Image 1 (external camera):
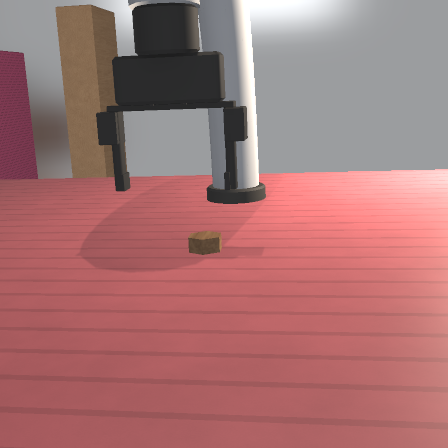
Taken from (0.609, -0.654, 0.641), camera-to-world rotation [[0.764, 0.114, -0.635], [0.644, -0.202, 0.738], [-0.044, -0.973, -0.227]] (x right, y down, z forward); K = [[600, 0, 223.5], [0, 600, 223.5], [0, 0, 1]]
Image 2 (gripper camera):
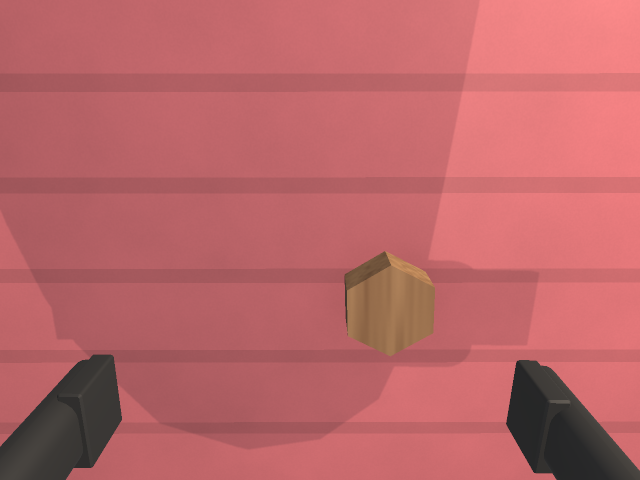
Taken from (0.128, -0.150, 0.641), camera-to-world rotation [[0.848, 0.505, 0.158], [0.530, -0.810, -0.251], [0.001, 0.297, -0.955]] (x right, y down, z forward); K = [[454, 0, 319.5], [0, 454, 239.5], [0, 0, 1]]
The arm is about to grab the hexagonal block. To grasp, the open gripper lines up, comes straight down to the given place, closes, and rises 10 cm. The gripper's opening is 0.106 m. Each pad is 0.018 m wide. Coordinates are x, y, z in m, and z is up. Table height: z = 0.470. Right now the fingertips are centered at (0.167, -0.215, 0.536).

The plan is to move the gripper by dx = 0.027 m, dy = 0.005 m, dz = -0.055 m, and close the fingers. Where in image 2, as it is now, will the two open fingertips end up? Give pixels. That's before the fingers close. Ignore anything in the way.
(246, 324) and (515, 327)

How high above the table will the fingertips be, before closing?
0.011 m

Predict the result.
It's held firmly, and lifts cleanly.

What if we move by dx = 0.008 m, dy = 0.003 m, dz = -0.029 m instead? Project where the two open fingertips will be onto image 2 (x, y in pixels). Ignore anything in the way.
(181, 338) and (499, 342)

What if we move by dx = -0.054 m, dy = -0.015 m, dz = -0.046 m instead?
(15, 271) and (314, 275)
